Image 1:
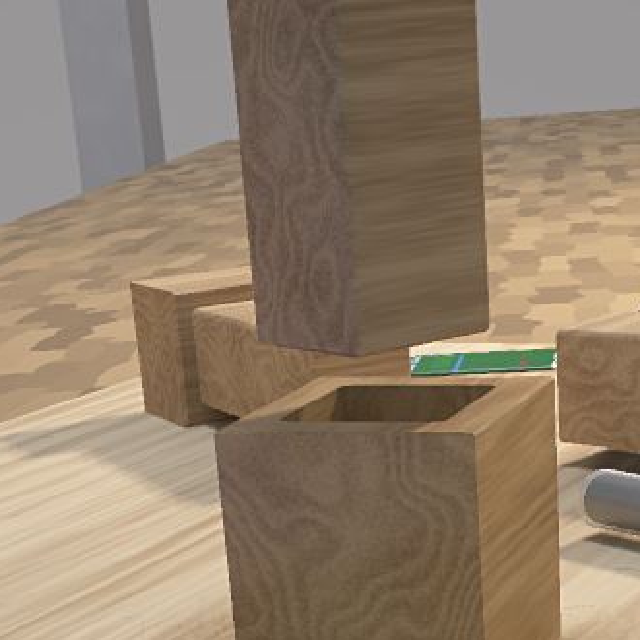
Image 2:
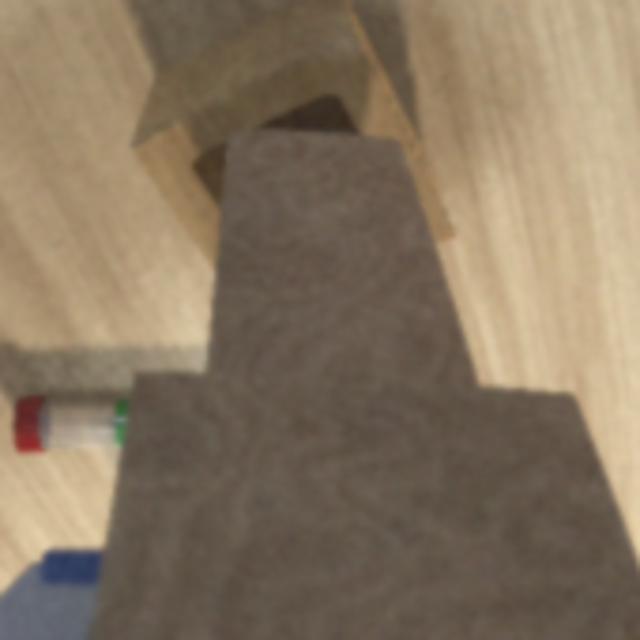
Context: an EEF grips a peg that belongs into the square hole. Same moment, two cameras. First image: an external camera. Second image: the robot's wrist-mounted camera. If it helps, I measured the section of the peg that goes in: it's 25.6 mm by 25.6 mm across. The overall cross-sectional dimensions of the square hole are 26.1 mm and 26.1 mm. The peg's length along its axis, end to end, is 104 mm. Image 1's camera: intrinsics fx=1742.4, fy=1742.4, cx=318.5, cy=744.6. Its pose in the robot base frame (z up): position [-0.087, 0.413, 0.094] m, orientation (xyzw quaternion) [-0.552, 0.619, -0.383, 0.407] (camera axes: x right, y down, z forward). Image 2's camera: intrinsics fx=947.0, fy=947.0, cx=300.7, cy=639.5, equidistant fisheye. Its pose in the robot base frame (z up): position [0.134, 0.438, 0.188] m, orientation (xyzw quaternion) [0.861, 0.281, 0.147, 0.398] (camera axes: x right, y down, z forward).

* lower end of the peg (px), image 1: [373, 337]
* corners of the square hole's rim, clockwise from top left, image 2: [187, 161], [335, 89], [404, 221], [264, 282]
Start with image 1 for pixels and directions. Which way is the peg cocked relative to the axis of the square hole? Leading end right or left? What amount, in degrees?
0°
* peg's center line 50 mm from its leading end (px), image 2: [327, 392]
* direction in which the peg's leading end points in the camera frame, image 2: [-0.03, -0.77, 0.64]
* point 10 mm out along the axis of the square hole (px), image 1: [385, 335]
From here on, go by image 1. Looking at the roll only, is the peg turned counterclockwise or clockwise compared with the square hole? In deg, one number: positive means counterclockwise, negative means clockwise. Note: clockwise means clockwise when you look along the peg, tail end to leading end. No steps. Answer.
-31
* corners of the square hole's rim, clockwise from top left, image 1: [275, 421], [342, 385], [498, 385], [443, 422]
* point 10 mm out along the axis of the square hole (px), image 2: [300, 214]
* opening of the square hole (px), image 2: [298, 189]
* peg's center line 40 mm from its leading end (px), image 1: [353, 48]
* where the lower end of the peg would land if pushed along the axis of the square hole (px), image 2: [308, 183]
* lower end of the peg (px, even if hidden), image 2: [310, 207]
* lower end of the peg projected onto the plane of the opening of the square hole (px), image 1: [377, 403]
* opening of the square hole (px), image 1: [389, 402]
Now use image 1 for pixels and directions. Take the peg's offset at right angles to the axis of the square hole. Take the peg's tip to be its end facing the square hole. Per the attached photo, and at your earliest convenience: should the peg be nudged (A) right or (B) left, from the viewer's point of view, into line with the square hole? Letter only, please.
A
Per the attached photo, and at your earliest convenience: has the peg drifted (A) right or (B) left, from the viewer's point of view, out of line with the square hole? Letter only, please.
B
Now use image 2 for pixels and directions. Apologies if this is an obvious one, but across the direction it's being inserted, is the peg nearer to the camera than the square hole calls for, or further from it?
nearer
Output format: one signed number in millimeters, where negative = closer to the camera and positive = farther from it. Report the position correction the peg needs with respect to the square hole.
1.0
